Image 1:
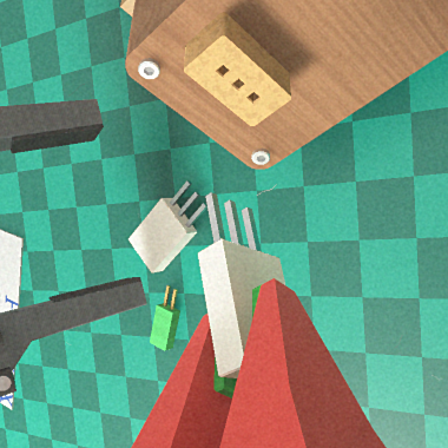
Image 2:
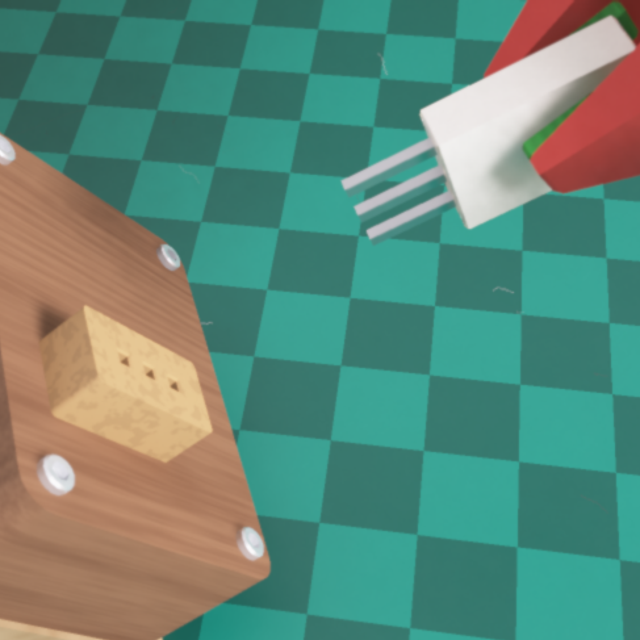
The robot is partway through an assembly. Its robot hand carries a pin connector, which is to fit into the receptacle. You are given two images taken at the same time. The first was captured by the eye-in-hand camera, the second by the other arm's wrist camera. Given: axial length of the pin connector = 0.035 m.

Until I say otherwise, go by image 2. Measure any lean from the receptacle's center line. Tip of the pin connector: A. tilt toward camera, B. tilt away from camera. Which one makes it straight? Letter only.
B
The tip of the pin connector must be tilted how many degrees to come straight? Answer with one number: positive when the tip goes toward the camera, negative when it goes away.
-11°
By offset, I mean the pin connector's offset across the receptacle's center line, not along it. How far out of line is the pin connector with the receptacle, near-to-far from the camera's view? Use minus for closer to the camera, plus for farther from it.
-2 mm
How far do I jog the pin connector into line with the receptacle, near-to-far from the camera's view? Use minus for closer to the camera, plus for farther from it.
+2 mm
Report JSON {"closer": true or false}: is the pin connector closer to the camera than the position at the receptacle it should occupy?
{"closer": true}
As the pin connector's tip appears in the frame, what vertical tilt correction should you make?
Tip tilted down
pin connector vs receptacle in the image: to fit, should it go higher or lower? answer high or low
low
